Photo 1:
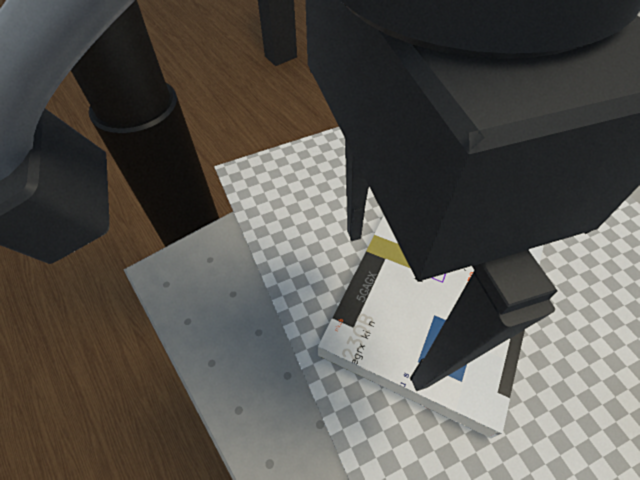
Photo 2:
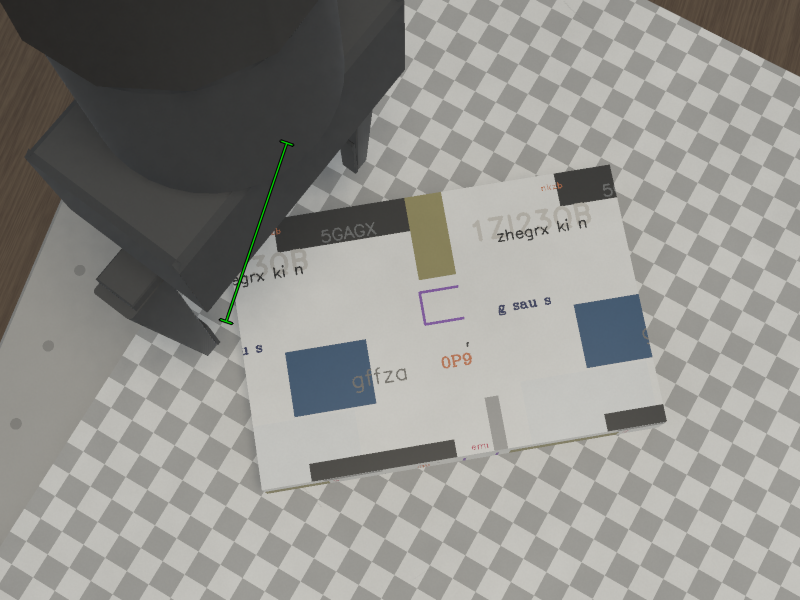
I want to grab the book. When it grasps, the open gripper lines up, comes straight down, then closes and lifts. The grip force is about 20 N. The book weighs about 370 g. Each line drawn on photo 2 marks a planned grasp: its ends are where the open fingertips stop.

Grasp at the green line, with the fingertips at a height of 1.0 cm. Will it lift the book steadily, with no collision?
No
